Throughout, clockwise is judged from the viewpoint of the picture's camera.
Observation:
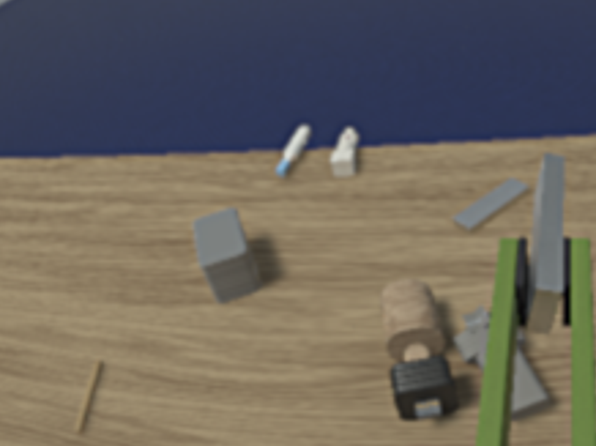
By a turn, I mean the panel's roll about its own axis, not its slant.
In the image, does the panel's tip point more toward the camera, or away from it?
away
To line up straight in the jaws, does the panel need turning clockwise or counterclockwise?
counterclockwise
